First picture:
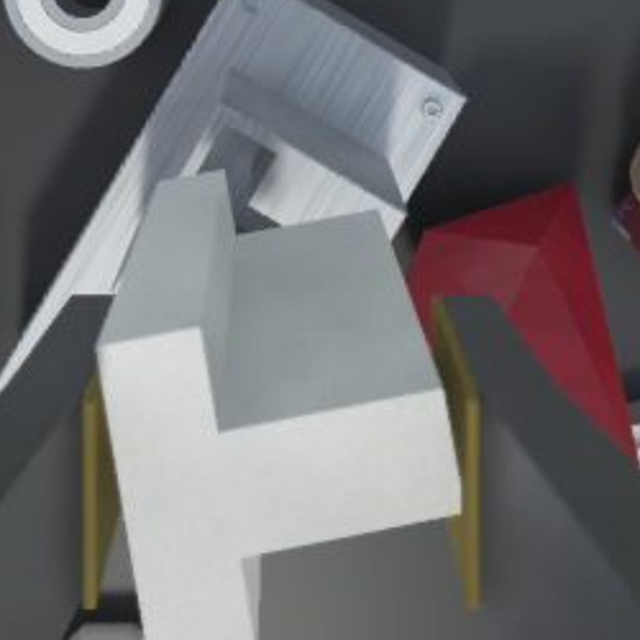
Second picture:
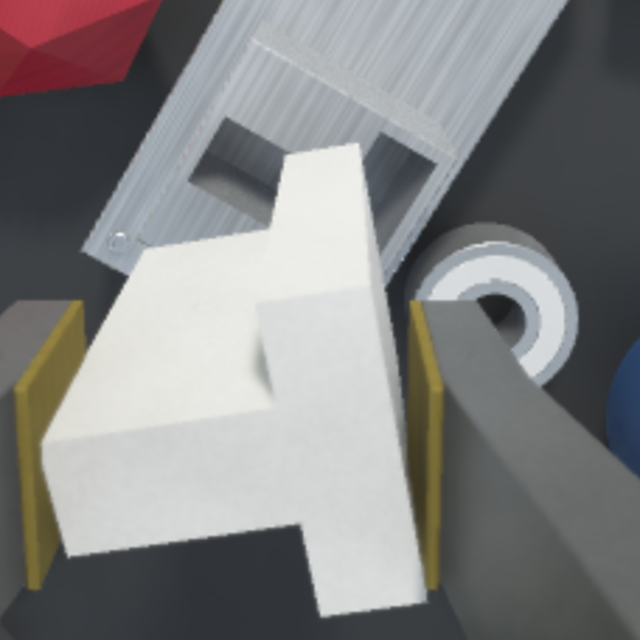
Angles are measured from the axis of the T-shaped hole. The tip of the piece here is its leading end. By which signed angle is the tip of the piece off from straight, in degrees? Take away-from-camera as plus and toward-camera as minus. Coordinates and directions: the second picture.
-2°
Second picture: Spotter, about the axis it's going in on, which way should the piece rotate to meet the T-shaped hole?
Clockwise
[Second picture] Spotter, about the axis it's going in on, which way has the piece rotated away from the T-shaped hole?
Counterclockwise
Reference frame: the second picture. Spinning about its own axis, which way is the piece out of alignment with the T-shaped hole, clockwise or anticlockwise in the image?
It's out anticlockwise.
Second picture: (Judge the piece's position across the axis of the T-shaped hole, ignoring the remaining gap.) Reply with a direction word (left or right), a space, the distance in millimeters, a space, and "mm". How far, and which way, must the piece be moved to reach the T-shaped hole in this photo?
right 3 mm
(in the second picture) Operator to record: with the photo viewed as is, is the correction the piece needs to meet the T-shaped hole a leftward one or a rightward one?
Rightward
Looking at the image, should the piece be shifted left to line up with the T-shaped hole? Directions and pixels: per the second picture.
No
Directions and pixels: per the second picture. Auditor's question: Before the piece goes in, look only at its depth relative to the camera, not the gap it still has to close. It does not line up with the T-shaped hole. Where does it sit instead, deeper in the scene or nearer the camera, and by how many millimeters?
Deeper in the scene, 6 mm
